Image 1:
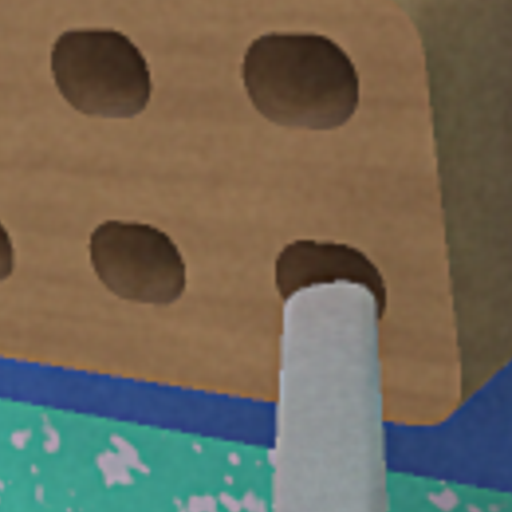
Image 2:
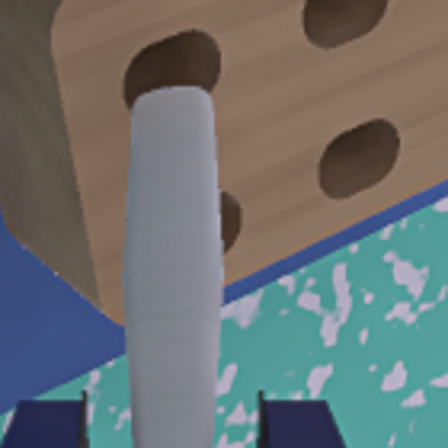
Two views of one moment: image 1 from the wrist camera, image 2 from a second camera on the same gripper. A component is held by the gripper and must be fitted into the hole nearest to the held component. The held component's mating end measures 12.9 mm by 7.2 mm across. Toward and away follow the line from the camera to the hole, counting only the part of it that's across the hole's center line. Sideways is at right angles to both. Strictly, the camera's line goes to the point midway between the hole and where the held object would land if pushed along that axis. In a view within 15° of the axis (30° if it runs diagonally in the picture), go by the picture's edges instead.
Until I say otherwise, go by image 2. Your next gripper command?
Tilt the component's rear end 20 deg toward the top of the picture and 26 deg further from the camera, pivoting on its leading end. Shift the component 3 mm toward the top of the picture. Then guide it straight in.
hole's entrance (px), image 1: [329, 285]
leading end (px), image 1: [329, 297]
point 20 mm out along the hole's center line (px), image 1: [250, 341]
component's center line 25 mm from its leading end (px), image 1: [329, 380]
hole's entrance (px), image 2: [173, 75]
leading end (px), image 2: [172, 99]
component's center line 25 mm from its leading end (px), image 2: [172, 169]
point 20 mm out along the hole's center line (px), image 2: [243, 113]
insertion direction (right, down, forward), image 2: [-0.54, -0.34, 0.77]
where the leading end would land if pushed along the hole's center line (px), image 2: [153, 89]
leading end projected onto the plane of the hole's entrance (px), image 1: [351, 282]
